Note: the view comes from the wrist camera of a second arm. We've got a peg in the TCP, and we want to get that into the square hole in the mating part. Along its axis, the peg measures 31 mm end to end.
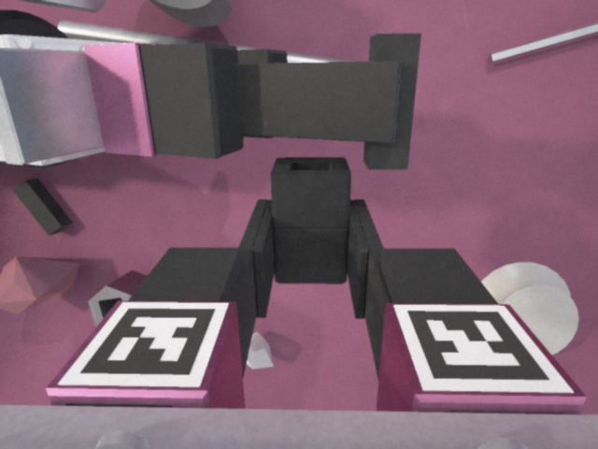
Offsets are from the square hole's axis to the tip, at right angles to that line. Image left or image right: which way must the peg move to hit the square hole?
Image left

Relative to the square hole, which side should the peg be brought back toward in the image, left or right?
Left
